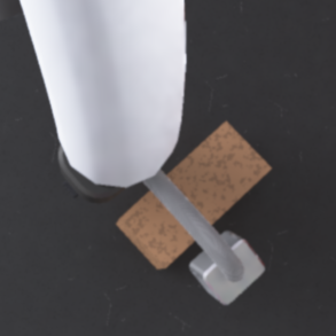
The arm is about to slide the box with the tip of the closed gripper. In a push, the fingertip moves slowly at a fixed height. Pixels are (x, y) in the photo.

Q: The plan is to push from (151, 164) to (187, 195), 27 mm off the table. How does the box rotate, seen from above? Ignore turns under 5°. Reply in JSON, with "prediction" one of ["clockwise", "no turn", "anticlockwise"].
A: {"prediction": "no turn"}
